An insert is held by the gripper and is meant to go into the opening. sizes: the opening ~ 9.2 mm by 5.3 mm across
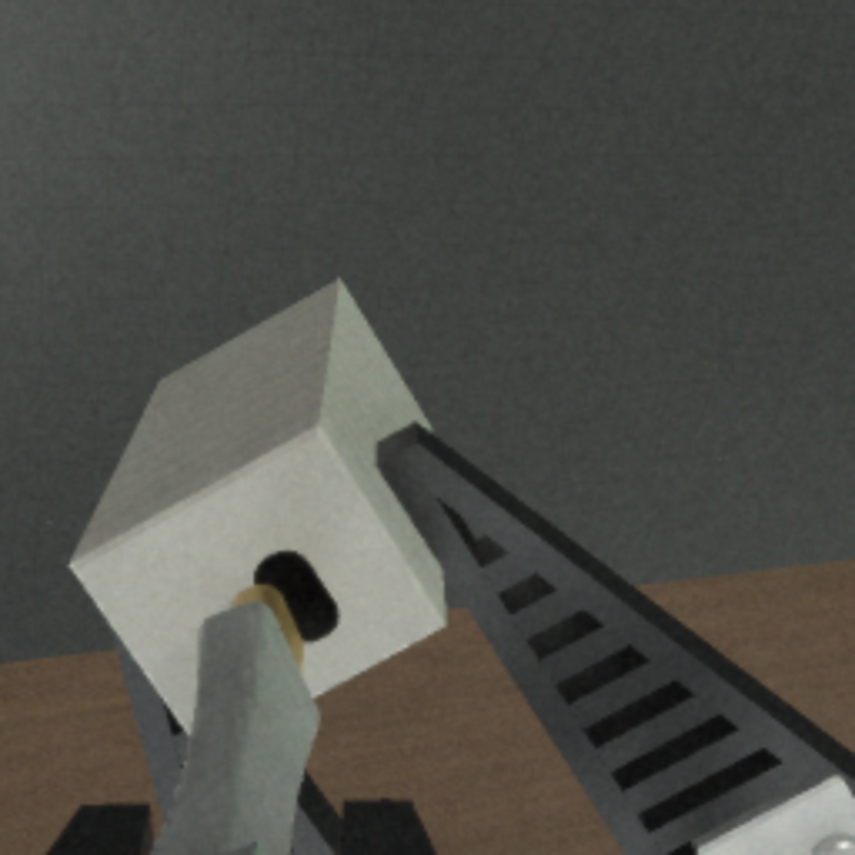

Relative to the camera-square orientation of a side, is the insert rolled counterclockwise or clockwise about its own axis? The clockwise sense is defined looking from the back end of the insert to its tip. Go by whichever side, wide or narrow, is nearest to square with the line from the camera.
Counterclockwise
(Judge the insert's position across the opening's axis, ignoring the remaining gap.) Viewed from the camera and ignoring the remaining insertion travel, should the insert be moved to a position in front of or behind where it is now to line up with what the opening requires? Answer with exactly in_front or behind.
in_front
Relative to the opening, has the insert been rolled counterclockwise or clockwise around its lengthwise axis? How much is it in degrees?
Clockwise, 8.5°
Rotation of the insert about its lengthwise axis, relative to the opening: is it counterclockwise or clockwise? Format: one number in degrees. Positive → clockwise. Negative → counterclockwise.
8.5
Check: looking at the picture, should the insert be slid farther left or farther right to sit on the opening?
Farther right
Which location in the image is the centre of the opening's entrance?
(296, 596)
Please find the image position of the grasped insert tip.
(268, 626)
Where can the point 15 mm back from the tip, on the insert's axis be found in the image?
(251, 725)
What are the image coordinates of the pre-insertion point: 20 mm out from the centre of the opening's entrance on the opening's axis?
(278, 727)
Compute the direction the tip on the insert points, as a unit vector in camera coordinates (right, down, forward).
[-0.05, -0.22, 0.97]
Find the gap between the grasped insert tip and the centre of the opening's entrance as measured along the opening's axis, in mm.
2.0 mm
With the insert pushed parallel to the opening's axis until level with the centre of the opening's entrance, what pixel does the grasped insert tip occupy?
(270, 614)
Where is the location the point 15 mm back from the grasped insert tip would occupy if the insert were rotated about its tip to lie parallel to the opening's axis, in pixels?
(251, 725)
